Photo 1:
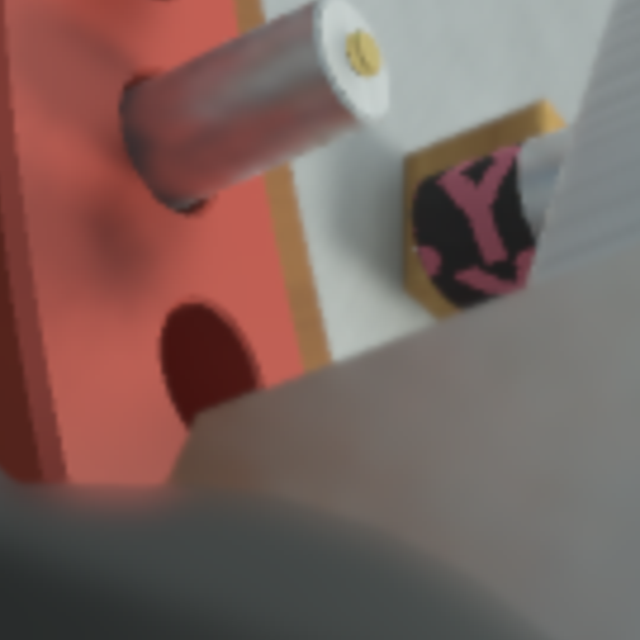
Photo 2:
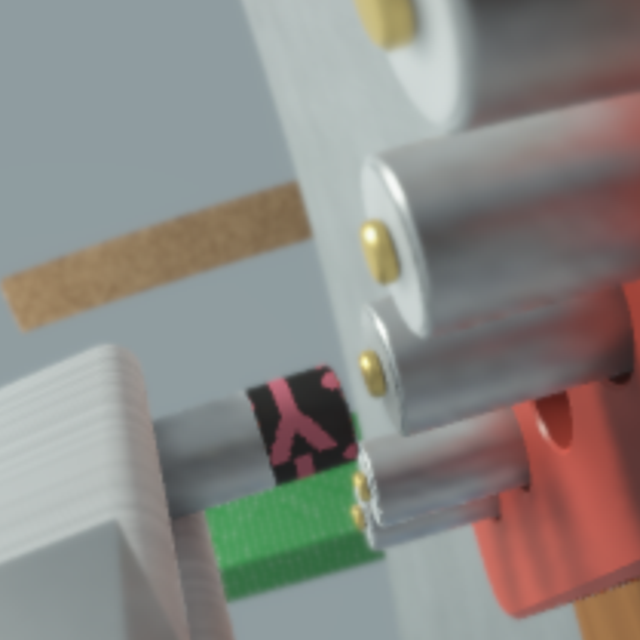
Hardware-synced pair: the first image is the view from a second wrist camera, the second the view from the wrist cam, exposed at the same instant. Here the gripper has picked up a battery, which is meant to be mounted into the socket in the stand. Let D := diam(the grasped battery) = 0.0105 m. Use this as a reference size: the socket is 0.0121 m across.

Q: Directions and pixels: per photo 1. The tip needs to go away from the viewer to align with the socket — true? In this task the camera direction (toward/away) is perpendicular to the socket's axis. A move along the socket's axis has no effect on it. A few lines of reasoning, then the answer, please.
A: Photo 1: tip at (445, 244), socket at (214, 376)
Photo 2: tip at (344, 411), socket at (544, 390)
Let g be the gap along the axis, d the offset away from photo 1's camera, and s the offset downward in photo 1
s ≈ -3.2 mm
In photo 1 it looks 19.6 mm out along the axis: 0.81 g + 0.58 d + 0.01 s = 19.6
In photo 2 it looks -3.7 mm across the axis (down is positive): -0.87 d - 0.5 s = -3.7
Solving: g = 19.9 mm, d = 6.1 mm
=> no

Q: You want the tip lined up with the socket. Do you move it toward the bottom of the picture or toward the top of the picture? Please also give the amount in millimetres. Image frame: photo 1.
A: down, 3.2 mm

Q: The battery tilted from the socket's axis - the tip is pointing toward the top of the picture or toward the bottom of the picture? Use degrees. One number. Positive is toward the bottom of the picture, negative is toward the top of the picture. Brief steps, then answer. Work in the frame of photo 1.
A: Tip at (445, 244)
10 mm back along its center line: (562, 205)
If it were straight, that would be at (563, 200)
The difference has a component of 4.6 px toward the bottom of the picture
At about 13.9 px/mm, that's 4.6 / 13.9 = 0.3 mm
Its back end leans asin(0.3 / 10) = 2° that way, so its tip points toward the top of the picture
=> -2

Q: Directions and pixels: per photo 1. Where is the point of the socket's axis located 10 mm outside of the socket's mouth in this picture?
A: (317, 339)

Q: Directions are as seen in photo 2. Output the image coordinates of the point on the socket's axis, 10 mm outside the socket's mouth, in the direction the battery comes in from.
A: (453, 417)

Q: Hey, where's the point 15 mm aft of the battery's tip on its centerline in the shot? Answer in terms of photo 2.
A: (207, 455)

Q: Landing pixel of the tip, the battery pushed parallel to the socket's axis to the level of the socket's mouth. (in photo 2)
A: (518, 360)

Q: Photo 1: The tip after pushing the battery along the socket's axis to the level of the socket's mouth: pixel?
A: (241, 322)
